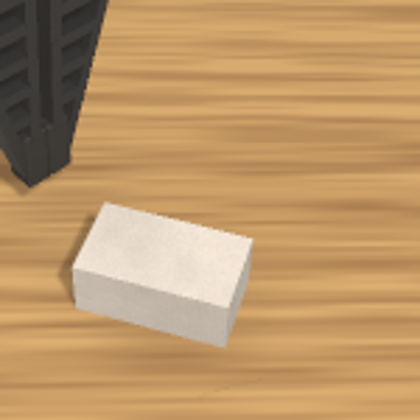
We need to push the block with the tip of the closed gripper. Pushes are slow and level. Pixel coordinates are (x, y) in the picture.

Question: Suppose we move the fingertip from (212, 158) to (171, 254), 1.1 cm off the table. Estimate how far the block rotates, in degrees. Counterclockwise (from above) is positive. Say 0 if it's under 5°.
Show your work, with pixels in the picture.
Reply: In the picture, it goes mostly down.
The center of mass is at (163, 273).
The push's line passes through the center of mass.
Pushing down, through the center of mass, slides it with almost no turn.
Answer: 0
